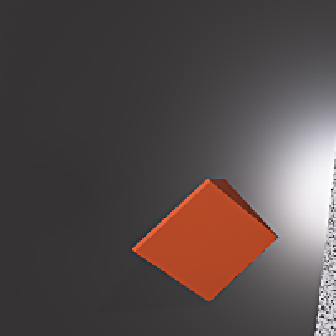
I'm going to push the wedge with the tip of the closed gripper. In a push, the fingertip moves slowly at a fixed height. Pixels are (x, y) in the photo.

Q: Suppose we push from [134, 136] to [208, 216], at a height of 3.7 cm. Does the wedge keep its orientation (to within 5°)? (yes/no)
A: no
